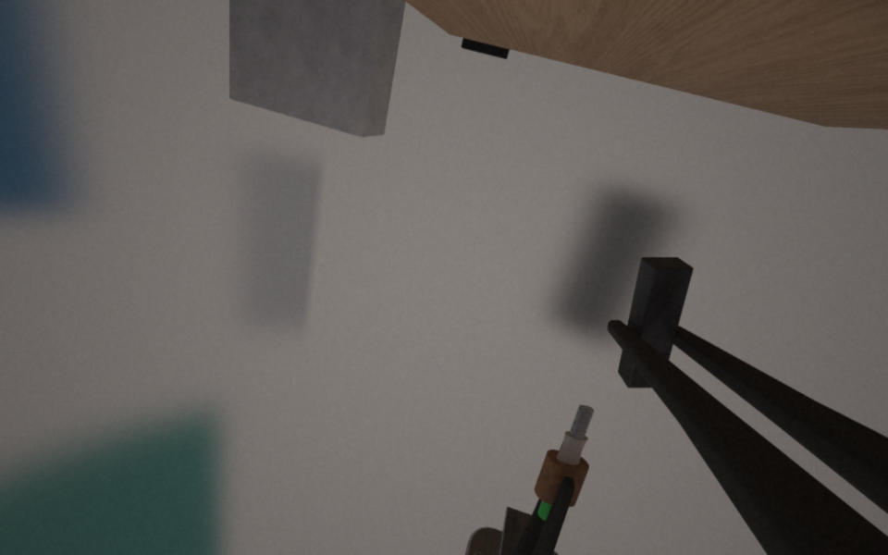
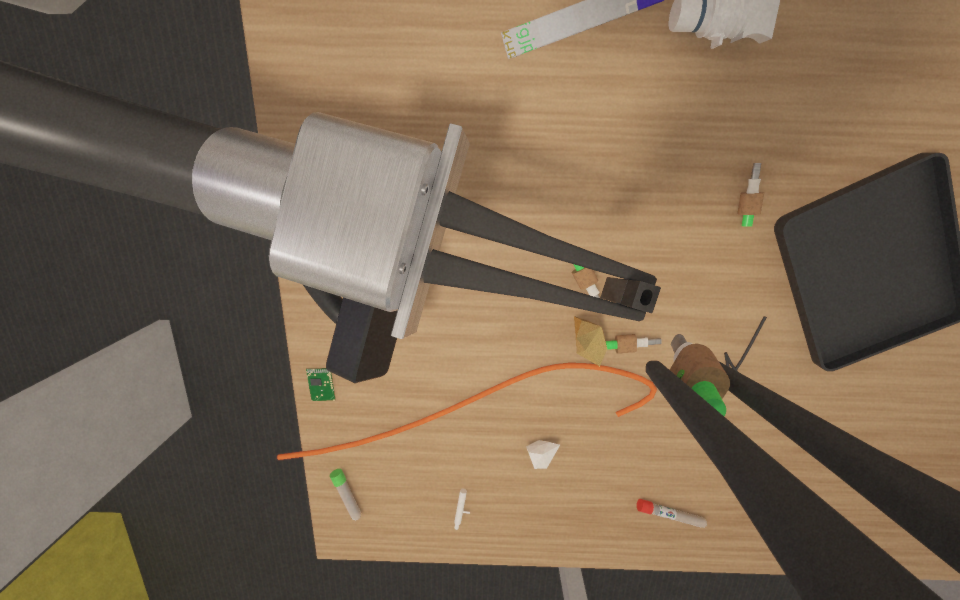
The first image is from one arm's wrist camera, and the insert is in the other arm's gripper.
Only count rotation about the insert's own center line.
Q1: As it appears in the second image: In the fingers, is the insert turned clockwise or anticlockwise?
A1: clockwise
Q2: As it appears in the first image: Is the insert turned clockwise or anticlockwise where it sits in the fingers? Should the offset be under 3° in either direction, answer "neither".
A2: anticlockwise
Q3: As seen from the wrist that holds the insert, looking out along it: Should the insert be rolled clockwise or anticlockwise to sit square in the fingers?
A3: anticlockwise
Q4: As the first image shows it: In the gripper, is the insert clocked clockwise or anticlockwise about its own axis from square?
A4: anticlockwise
